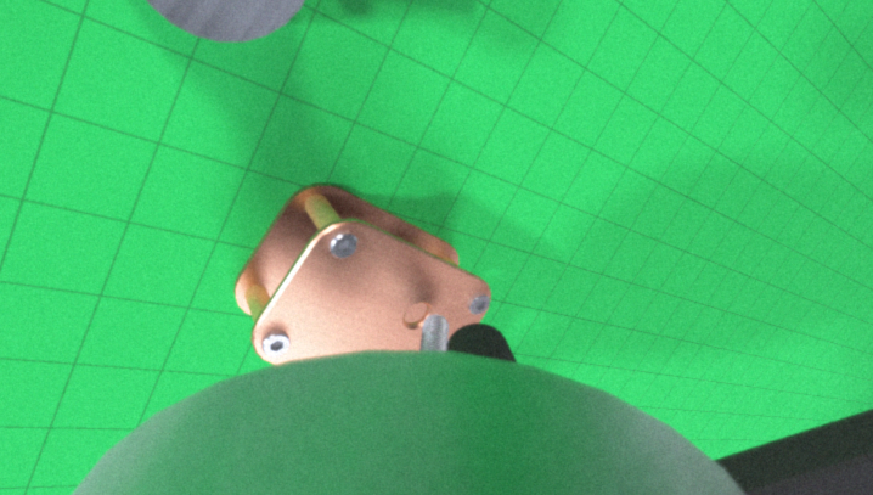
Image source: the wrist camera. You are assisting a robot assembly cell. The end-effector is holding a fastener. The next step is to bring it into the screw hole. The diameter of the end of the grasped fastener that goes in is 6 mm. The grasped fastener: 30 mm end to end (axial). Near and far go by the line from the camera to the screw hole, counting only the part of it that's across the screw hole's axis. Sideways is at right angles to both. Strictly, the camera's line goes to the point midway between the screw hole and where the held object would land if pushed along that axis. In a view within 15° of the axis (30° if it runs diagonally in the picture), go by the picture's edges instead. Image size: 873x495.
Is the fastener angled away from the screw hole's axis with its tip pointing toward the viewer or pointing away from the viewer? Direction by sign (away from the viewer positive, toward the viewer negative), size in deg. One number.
+25

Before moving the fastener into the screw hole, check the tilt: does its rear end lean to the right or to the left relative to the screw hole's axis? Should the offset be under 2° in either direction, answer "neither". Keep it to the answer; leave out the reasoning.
left

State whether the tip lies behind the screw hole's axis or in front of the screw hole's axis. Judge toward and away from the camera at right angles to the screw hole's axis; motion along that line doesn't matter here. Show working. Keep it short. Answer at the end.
Tip at (435, 324), screw hole at (417, 315)
Gap along the axis ≈ 3.2 mm
Pushed straight in, it lands at (429, 316)
Its miss has a component of 7.8 px away from the viewer
Scale that way ≈ 2.98 px/mm
Offset = 7.8 / 2.98 = 2.6 mm
Answer: behind

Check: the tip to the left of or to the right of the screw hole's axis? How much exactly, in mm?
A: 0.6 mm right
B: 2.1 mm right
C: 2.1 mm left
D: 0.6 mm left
B

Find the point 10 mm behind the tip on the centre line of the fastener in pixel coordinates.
(433, 348)

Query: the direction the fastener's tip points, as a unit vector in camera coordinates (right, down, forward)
[0.03, -0.34, 0.94]

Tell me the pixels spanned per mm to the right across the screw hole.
4.4

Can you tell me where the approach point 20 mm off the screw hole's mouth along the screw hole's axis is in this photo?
(459, 372)

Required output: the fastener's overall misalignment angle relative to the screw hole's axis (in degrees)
31°
